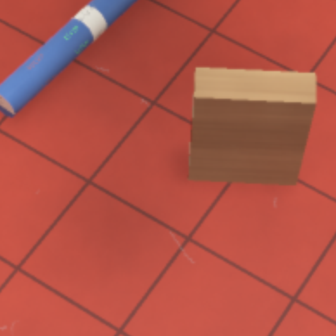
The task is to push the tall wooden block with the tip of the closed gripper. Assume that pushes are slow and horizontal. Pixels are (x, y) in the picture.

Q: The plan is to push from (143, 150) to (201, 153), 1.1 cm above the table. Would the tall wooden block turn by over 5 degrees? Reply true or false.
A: false
